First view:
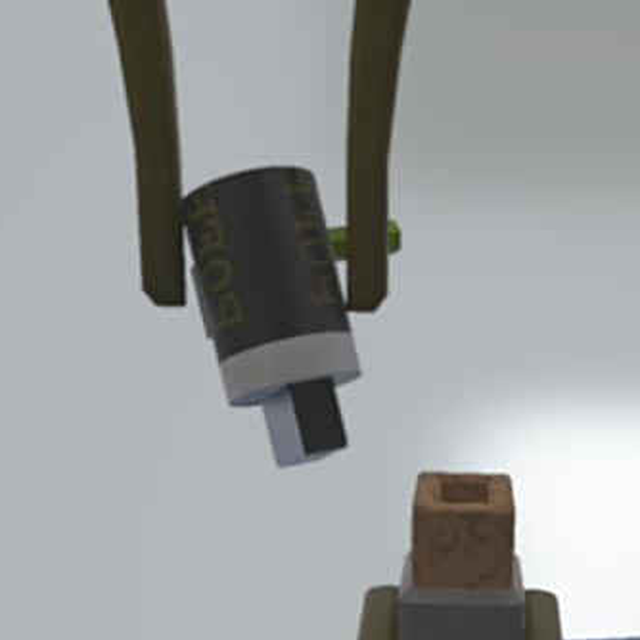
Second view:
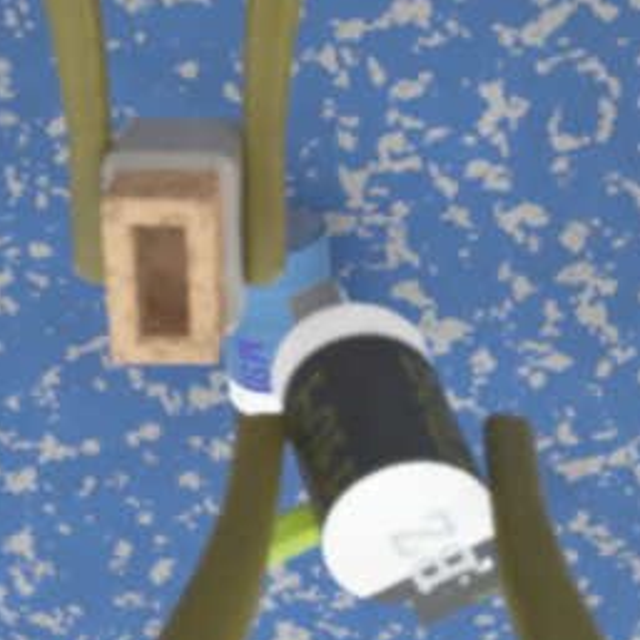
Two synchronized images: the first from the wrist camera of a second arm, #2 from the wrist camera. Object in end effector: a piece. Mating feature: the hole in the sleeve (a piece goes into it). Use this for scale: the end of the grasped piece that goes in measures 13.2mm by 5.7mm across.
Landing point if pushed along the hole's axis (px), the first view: (312, 478)
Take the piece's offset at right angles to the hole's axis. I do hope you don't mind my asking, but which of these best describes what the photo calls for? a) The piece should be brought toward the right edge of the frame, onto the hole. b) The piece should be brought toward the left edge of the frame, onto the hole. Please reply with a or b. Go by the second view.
b
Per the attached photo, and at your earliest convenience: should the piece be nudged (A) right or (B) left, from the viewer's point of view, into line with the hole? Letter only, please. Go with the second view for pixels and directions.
B
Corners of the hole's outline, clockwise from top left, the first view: (441, 476), (488, 477), (489, 502), (439, 500)
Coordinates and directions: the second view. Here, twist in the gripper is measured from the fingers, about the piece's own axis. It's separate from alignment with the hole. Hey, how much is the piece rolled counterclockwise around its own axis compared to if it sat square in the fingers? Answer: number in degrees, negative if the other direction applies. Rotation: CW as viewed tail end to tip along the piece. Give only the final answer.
+23.4
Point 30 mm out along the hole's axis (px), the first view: (470, 237)
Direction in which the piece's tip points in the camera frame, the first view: [0.23, 0.97, 0.06]
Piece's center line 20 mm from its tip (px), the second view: (377, 444)
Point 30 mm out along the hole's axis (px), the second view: (121, 408)
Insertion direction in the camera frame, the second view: [-0.01, -0.47, 0.88]
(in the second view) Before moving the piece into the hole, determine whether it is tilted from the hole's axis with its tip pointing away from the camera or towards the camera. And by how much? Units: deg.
10.8° towards
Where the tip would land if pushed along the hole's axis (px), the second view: (334, 315)
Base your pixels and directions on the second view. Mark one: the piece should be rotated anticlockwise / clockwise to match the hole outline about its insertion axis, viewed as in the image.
clockwise
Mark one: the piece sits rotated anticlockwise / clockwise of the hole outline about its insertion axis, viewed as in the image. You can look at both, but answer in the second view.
anticlockwise
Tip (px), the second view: (333, 325)
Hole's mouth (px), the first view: (464, 488)
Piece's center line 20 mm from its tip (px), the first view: (274, 301)
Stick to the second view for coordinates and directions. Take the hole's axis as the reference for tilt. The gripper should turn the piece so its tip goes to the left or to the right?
So the tip goes to the right.
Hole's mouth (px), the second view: (161, 284)
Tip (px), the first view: (312, 458)
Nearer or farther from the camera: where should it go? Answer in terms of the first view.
nearer
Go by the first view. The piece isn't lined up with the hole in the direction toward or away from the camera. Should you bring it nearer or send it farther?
Nearer
